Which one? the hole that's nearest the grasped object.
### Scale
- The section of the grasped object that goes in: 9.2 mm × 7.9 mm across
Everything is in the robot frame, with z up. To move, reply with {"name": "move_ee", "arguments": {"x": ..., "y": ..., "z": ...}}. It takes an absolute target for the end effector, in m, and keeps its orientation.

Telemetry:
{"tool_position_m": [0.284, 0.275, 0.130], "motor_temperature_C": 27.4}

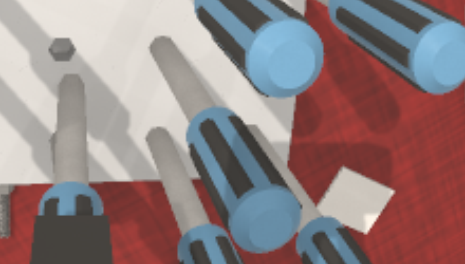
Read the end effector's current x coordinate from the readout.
0.284
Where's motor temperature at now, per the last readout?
27.4 C
